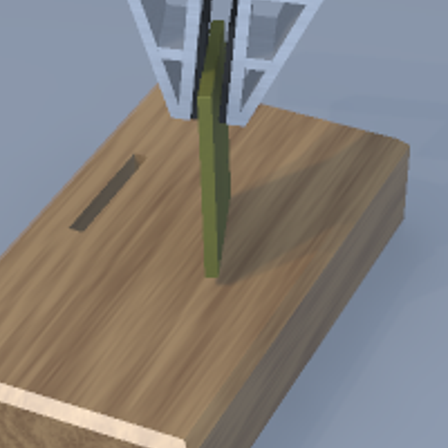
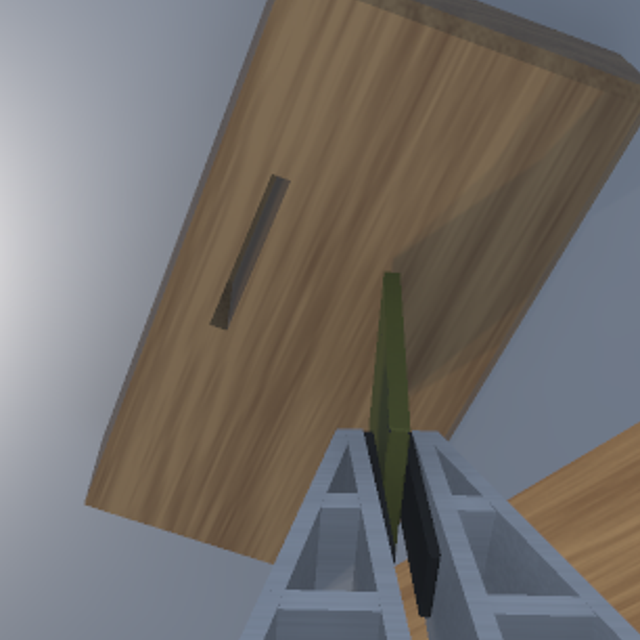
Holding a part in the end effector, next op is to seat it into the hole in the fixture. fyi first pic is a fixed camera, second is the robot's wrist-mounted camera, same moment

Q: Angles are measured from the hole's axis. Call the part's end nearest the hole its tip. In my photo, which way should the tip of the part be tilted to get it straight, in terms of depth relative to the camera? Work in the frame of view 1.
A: Away from the camera
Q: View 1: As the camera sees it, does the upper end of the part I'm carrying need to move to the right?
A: Yes
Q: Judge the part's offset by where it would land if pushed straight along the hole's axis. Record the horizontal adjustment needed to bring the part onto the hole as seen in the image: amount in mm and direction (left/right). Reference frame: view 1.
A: 18 mm left
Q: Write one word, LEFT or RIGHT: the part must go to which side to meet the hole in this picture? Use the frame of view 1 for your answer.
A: LEFT
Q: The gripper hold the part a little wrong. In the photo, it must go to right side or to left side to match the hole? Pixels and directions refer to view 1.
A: Left side
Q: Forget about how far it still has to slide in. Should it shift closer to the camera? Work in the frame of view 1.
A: No
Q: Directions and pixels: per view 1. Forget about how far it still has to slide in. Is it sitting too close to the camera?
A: Yes
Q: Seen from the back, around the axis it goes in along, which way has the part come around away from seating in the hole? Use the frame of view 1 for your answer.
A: Counterclockwise
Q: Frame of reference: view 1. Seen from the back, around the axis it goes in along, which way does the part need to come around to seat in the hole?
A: Clockwise
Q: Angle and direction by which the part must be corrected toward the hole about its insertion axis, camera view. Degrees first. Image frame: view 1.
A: 18.8° clockwise
